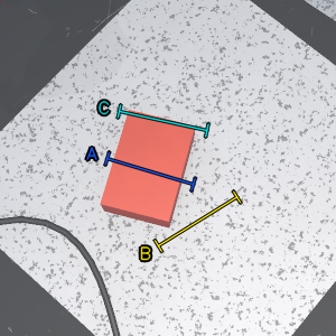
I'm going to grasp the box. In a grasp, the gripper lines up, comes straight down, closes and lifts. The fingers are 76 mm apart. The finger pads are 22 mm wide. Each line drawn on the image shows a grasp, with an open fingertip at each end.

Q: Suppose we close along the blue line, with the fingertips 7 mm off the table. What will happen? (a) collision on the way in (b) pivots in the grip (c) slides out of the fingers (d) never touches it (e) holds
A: e
